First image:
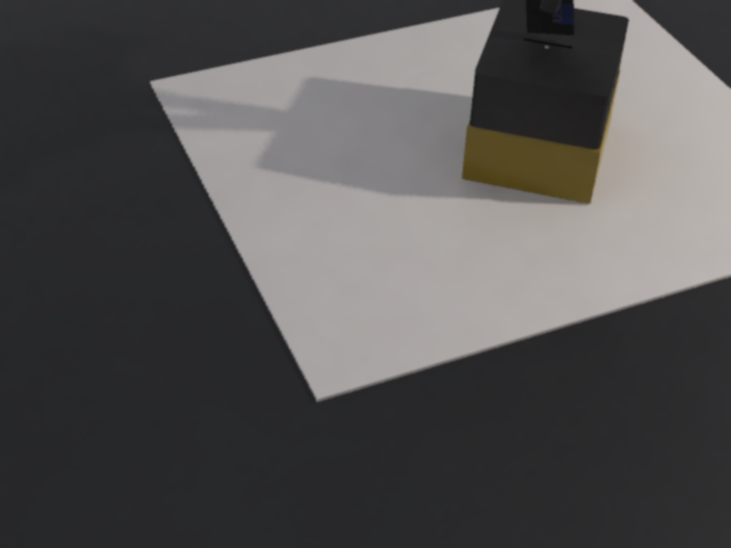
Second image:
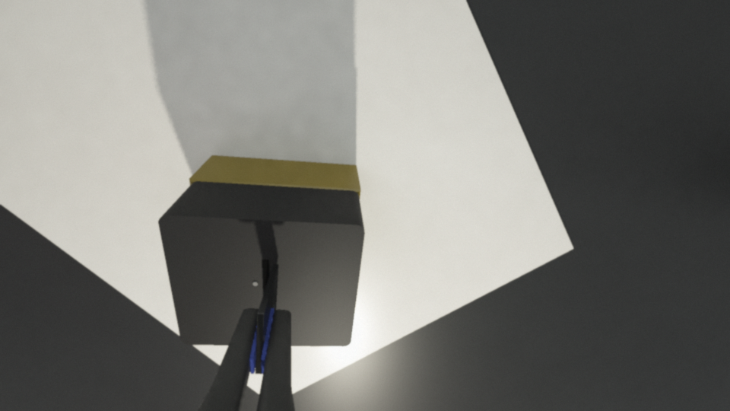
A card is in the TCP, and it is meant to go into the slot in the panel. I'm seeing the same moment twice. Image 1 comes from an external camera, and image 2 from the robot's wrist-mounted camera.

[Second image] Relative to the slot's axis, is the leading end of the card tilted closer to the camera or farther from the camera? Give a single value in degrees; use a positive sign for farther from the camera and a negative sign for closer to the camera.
8
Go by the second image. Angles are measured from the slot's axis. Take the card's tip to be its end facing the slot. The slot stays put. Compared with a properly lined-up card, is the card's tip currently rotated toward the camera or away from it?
The tip is rotated 8° away from the camera.
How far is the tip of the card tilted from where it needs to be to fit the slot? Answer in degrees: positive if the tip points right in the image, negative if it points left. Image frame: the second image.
+2°
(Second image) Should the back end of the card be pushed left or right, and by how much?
Right, 2°
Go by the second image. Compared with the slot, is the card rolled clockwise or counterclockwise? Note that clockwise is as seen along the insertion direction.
Clockwise
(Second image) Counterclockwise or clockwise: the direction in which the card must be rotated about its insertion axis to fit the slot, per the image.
counterclockwise
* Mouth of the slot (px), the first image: x=548, y=43
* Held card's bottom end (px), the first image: x=550, y=33
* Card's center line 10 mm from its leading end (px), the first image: x=550, y=15
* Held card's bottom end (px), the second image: x=274, y=289
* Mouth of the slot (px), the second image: x=266, y=283
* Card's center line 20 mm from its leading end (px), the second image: x=266, y=321
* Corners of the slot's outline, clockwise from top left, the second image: x=262, y=259, x=268, y=259, x=269, y=306, x=263, y=305
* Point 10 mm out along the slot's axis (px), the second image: x=261, y=300
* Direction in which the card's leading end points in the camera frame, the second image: [-0.08, -0.32, 0.95]
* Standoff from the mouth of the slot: 3.4 mm
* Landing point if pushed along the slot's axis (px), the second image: x=275, y=284
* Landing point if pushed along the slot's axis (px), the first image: x=549, y=39
